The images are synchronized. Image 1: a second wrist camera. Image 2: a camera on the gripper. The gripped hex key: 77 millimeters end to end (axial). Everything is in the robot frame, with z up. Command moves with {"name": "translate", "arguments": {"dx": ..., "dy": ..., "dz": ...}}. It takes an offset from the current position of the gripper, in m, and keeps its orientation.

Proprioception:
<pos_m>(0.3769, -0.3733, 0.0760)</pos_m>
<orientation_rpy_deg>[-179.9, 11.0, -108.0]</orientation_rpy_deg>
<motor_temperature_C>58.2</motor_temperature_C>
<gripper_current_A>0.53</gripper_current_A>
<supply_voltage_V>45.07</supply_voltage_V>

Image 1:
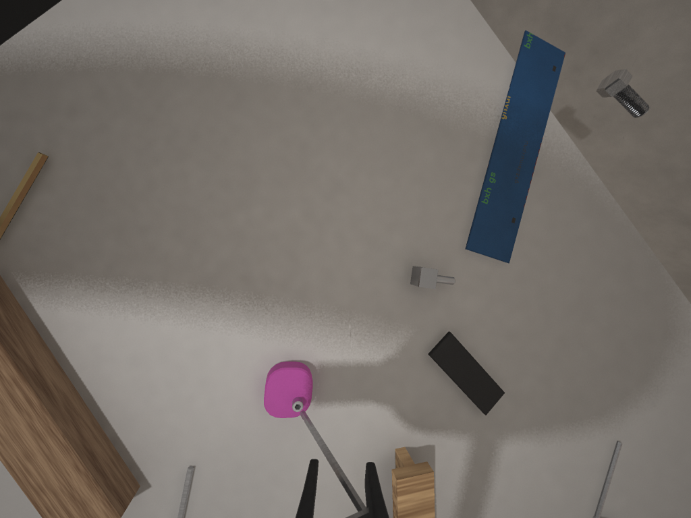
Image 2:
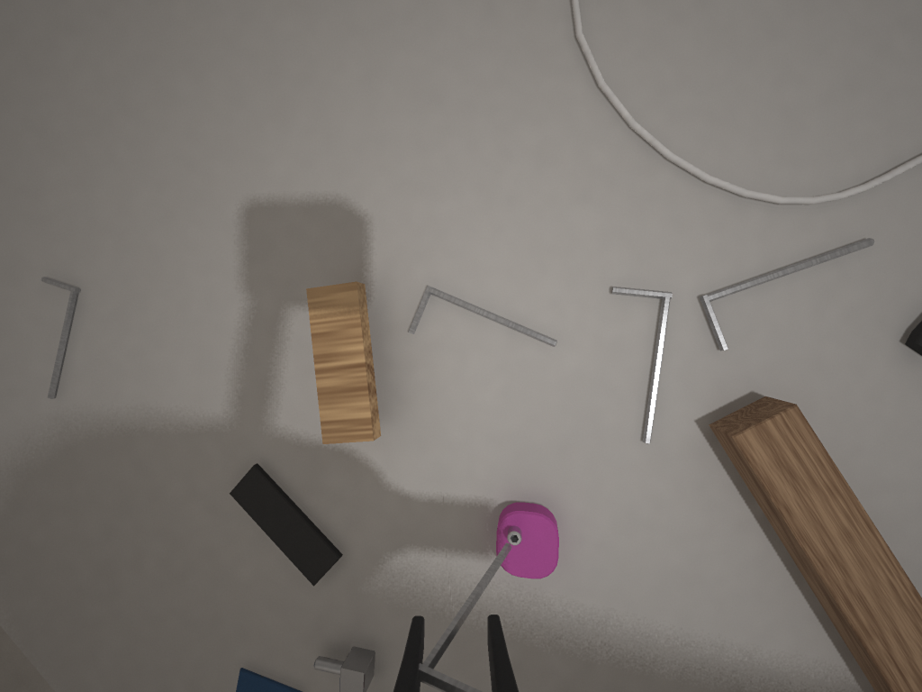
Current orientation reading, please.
[-179.9, 11.0, -108.0]
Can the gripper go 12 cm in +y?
{"name": "translate", "arguments": {"dx": 0.0000, "dy": 0.1200, "dz": 0.0000}}
